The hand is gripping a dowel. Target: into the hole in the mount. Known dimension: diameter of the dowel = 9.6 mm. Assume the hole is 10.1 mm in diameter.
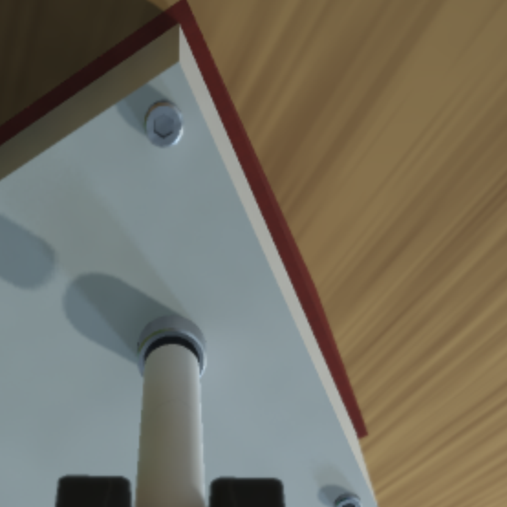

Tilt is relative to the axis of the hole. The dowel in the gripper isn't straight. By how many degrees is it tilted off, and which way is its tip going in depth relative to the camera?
2°, tip away from the camera
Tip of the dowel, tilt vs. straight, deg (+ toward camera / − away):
-2°
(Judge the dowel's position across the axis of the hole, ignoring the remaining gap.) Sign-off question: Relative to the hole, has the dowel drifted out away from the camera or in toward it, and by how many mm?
In toward the camera, 0.7 mm
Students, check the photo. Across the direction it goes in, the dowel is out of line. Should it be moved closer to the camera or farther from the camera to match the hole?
Farther
